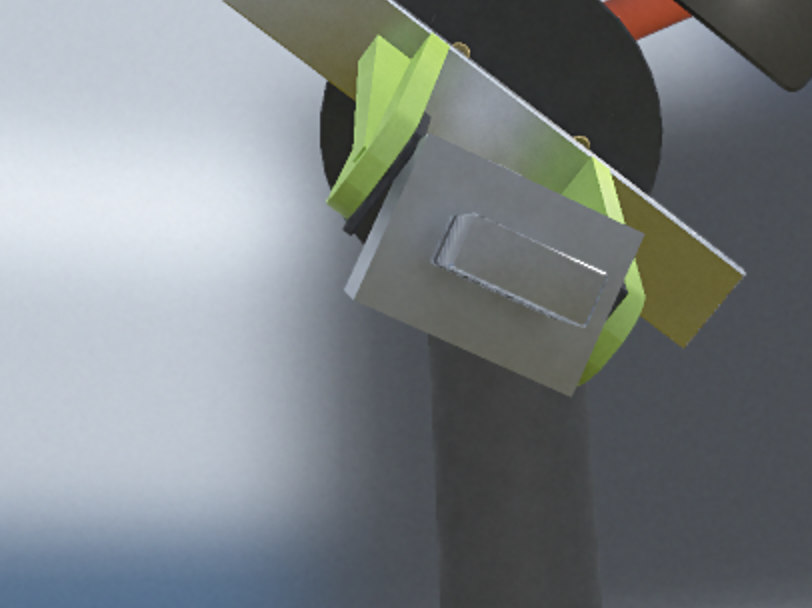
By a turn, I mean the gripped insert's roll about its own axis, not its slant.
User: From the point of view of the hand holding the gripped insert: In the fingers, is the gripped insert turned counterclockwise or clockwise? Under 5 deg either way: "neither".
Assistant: Clockwise

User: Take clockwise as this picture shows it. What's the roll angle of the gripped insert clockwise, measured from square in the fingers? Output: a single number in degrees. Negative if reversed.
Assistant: -11.9

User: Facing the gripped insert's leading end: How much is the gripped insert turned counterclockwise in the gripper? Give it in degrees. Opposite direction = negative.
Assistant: 11.9
